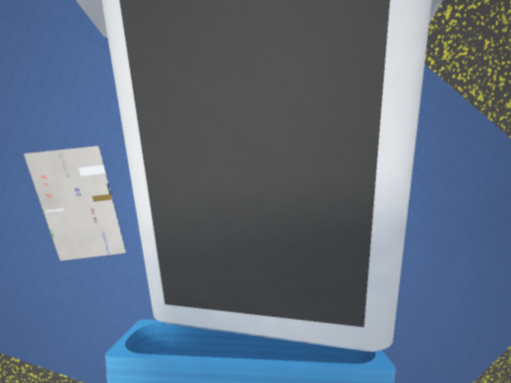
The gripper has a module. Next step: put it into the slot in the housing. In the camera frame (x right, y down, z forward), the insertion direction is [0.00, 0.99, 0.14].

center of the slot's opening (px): (247, 340)
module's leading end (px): (261, 324)
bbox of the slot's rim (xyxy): [125, 323, 374, 363]
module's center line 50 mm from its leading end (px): (248, 9)
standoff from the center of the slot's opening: 3.5 mm
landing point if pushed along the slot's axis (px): (260, 341)

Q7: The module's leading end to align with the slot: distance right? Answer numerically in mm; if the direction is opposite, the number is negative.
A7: -2.7

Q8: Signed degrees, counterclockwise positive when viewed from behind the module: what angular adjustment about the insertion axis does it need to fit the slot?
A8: +12.6

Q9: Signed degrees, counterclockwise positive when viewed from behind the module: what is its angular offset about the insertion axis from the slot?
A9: -12.6

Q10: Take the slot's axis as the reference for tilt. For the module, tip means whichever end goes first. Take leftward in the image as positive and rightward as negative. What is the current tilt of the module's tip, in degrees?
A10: -3.0°

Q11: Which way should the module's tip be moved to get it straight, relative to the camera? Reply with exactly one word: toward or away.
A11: toward
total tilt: 9.1 degrees
